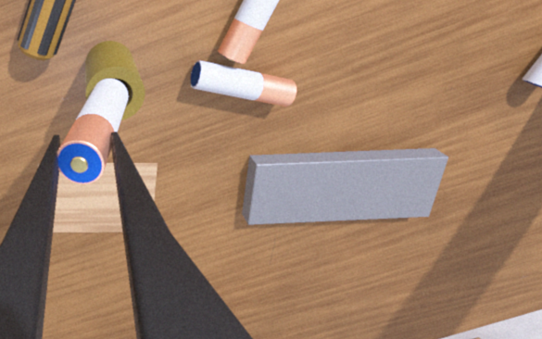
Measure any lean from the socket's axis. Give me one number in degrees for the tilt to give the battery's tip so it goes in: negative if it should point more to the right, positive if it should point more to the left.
+13°
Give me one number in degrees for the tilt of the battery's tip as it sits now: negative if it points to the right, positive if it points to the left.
-13°
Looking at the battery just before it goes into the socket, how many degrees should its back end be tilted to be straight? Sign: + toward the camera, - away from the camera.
-3°
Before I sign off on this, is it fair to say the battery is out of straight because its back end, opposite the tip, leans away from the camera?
No
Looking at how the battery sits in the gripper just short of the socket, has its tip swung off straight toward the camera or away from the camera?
Its tip has swung 3° away from the camera.
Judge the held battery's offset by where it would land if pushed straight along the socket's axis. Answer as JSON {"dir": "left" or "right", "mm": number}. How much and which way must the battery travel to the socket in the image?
{"dir": "right", "mm": 2}
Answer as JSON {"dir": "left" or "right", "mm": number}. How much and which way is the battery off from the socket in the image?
{"dir": "left", "mm": 2}
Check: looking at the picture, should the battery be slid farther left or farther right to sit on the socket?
Farther right
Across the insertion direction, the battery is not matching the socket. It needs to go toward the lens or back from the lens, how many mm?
Back from the lens, 3 mm.
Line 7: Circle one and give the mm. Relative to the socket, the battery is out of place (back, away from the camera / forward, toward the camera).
Forward, toward the camera, 3 mm
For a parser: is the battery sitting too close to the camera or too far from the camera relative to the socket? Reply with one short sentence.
It is too close to the camera.
